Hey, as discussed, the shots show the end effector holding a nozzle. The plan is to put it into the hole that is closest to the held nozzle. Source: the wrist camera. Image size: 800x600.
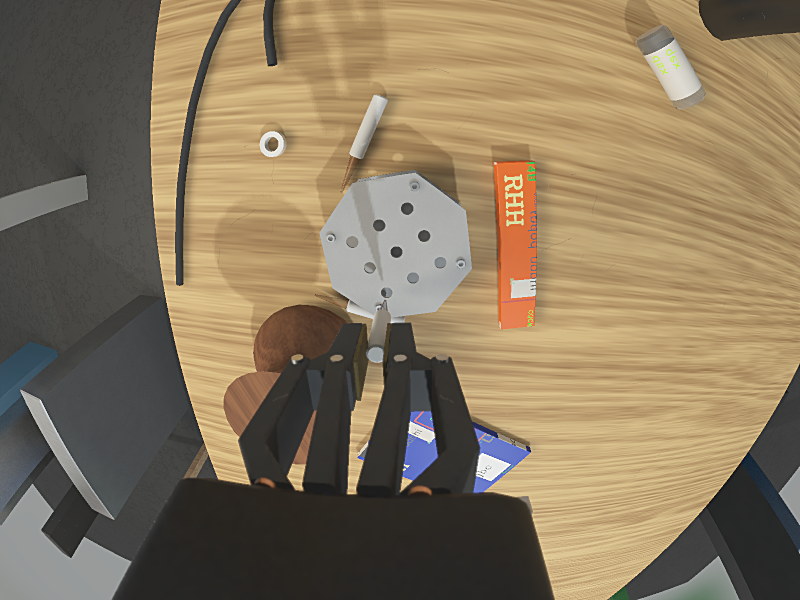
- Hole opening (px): (386, 292)
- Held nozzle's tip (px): (385, 300)
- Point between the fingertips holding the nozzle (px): (377, 341)
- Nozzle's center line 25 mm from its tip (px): (382, 316)
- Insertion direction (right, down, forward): [0.04, -0.40, 0.91]
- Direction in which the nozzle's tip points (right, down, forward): [0.02, -0.35, 0.94]
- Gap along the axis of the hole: 0.009 m
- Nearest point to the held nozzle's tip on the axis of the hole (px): (385, 298)
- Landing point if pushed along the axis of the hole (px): (386, 294)
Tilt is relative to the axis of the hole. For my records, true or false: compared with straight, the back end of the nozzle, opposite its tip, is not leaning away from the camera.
True
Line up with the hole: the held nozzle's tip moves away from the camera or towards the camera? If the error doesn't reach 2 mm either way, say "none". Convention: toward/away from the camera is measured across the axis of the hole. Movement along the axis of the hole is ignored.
none
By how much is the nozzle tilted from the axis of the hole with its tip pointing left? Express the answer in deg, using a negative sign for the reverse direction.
0
